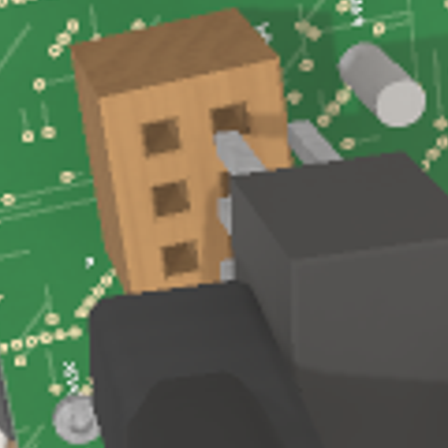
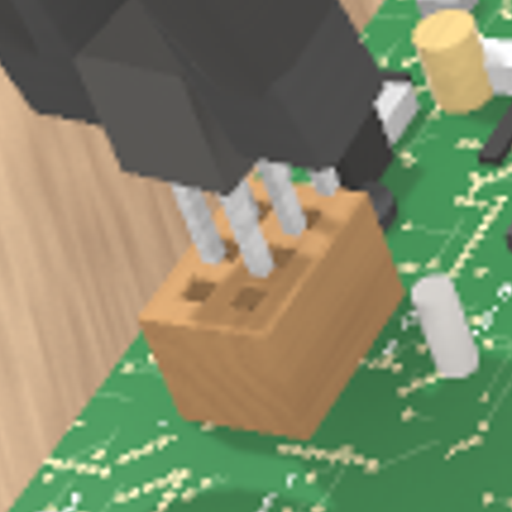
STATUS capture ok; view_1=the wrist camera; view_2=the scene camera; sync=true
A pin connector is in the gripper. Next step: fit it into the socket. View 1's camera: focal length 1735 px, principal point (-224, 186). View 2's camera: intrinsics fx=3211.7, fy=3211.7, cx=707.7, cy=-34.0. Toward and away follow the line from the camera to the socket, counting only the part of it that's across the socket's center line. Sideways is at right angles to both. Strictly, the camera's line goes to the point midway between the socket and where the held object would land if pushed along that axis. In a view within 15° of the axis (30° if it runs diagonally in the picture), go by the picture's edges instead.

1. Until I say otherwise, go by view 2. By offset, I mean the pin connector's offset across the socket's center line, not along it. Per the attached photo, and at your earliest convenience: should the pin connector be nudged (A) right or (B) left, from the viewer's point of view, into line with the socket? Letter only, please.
B
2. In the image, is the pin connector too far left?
No
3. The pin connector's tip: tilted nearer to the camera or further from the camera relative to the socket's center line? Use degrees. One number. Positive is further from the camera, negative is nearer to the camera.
2
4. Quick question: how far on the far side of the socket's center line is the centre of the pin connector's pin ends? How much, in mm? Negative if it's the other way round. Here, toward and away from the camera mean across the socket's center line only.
-2
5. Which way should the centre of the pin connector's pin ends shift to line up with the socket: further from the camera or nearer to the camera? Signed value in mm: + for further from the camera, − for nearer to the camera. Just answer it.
2
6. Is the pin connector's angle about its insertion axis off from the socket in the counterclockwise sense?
No.
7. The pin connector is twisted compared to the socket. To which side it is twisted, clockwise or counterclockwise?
Clockwise
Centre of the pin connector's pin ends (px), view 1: (263, 201)
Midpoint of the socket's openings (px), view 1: (206, 193)
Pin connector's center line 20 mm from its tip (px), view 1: (361, 334)
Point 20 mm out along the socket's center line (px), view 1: (284, 317)
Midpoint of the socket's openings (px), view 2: (252, 251)
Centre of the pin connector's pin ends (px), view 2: (271, 223)
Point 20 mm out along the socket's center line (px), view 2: (179, 74)
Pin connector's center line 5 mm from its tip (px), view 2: (254, 180)
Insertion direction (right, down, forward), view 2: [0.22, 0.78, 0.58]
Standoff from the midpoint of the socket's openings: 4 mm
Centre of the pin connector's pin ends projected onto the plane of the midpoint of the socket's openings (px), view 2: (284, 254)
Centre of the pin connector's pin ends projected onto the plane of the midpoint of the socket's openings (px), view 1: (249, 181)
